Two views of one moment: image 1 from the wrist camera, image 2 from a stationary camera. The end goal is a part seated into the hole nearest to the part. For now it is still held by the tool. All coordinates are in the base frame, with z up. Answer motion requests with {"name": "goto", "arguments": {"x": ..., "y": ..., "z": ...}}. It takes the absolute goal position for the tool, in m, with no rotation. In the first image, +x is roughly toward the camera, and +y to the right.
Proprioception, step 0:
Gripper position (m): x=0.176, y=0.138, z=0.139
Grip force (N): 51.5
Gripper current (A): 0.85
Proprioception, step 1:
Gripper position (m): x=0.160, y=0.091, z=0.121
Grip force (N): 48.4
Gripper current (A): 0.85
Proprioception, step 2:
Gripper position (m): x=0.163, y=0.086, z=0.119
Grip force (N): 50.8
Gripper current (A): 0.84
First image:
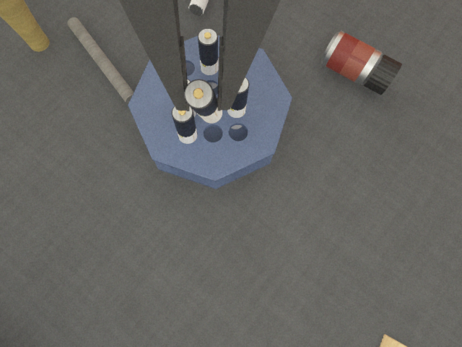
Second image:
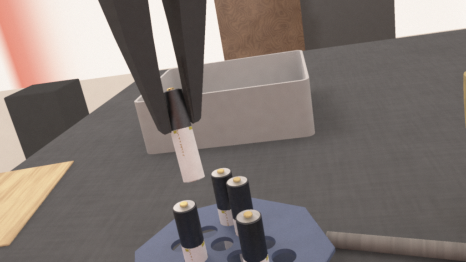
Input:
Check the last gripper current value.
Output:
0.84 A
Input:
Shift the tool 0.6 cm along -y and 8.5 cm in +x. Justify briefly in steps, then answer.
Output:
Now at x=0.163, y=0.086, z=0.119
Move by x=0.085, y=-0.006, z=0.000
x: 0.163 + 0.085 = 0.248
y: 0.086 - 0.006 = 0.080
z: 0.119 + 0.000 = 0.119
So: {"name": "goto", "arguments": {"x": 0.248, "y": 0.080, "z": 0.119}}
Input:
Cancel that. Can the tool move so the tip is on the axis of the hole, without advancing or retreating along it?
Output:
{"name": "goto", "arguments": {"x": 0.162, "y": 0.086, "z": 0.119}}
